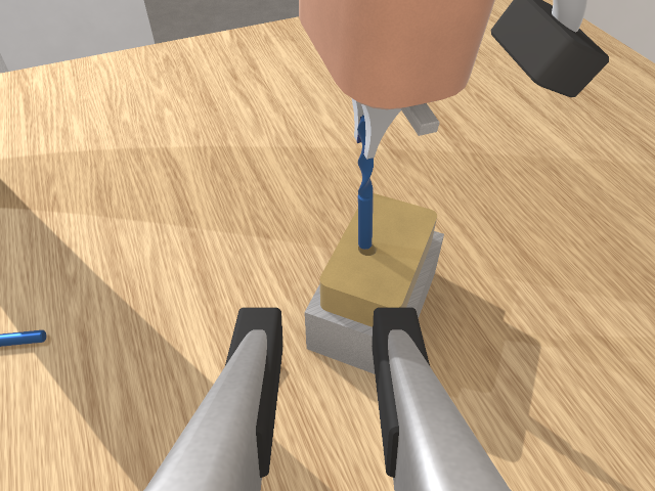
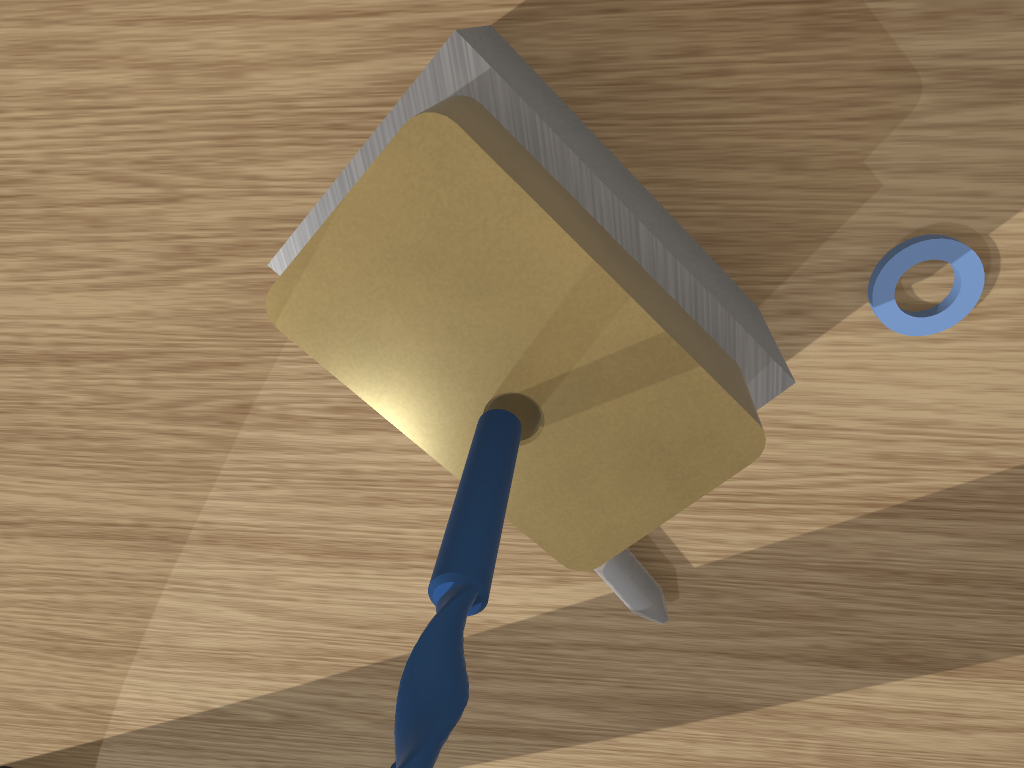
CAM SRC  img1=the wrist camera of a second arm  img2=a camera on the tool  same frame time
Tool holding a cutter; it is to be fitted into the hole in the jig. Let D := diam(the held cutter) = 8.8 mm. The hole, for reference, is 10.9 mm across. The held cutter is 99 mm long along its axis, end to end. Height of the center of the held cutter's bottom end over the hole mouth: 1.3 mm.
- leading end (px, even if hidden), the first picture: (365, 245)
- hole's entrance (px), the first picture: (367, 248)
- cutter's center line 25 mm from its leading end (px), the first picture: (365, 218)
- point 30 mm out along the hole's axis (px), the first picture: (370, 215)
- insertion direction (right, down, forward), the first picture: [0.00, 0.66, 0.75]
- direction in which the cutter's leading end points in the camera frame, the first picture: [0.05, 0.65, 0.76]
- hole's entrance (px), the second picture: (513, 419)
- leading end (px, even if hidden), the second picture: (500, 425)
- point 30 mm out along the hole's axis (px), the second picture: (491, 515)
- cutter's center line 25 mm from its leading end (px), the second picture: (479, 509)
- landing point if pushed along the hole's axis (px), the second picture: (501, 422)
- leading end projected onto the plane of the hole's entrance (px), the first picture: (365, 246)
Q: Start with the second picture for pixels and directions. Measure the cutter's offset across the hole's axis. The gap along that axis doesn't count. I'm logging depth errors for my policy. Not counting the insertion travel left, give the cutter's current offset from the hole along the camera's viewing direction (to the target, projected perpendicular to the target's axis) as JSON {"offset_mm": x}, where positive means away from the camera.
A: {"offset_mm": 1}
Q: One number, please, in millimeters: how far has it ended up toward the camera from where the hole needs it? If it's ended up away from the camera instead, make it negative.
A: -1 mm
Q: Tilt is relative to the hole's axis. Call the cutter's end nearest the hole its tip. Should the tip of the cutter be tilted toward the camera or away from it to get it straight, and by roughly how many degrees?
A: Away from the camera, 3°
